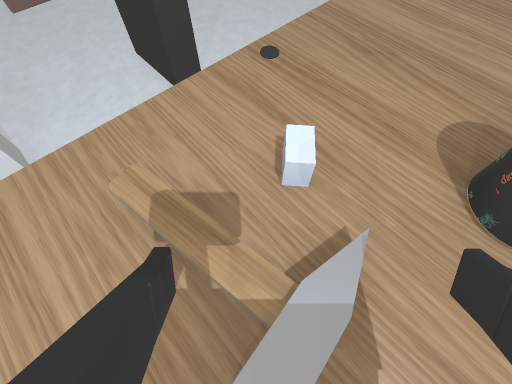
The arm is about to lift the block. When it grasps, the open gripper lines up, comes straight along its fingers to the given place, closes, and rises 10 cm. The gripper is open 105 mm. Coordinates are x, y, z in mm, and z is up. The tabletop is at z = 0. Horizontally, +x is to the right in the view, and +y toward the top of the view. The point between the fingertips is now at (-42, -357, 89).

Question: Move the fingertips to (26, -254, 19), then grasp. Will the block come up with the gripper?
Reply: No.
